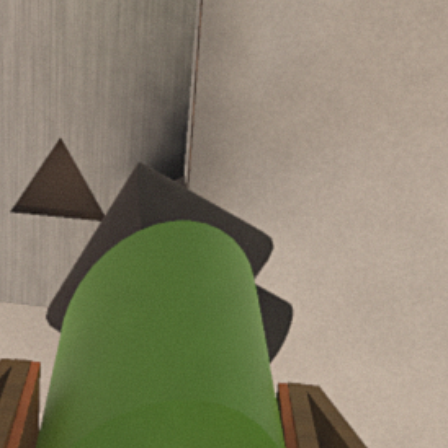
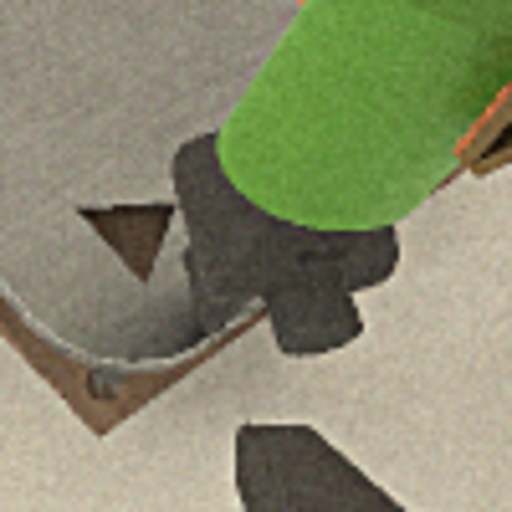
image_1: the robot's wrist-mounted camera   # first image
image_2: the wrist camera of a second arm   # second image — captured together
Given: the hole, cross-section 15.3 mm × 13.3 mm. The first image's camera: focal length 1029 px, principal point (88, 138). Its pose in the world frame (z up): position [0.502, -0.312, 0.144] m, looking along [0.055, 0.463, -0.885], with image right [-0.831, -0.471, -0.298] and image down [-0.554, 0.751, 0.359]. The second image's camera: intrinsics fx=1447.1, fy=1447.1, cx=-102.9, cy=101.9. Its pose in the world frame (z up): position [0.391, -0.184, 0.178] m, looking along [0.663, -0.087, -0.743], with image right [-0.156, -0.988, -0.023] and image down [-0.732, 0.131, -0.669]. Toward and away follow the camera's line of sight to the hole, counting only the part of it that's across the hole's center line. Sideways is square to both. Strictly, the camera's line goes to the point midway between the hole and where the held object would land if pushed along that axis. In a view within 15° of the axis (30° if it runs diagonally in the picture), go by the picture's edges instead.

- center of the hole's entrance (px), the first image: (59, 191)
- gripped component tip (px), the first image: (159, 214)
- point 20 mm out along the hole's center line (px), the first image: (32, 254)
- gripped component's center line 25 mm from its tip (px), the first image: (157, 288)
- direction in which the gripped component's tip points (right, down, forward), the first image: [0.08, -0.29, 0.95]
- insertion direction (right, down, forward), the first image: [0.15, -0.38, 0.91]
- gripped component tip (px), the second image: (216, 295)
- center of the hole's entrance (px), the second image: (132, 231)
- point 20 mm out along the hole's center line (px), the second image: (163, 155)
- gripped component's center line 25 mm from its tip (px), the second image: (291, 201)
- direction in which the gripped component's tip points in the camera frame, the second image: [-0.19, 0.57, 0.80]
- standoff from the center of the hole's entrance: 5 mm
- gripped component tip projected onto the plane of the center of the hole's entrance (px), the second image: (208, 311)
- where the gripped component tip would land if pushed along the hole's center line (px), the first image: (162, 200)
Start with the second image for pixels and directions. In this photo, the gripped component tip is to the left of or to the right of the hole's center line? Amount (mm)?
right, 14 mm
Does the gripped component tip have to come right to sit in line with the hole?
no
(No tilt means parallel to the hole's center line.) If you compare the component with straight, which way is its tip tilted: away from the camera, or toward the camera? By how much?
Toward the camera, 3 degrees
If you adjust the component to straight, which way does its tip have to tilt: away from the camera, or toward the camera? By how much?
Away from the camera, 3 degrees
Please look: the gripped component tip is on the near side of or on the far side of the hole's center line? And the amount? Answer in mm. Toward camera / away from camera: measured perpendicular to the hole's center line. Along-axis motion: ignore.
near side, 7 mm
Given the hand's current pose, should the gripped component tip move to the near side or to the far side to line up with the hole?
far side
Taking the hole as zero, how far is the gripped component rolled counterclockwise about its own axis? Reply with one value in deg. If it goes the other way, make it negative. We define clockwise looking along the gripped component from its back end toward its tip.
-27
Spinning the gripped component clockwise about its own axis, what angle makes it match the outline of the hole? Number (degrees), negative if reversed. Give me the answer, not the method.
-27
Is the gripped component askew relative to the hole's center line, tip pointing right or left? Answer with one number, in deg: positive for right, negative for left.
-6
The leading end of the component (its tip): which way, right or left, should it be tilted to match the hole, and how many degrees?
Right, 6°
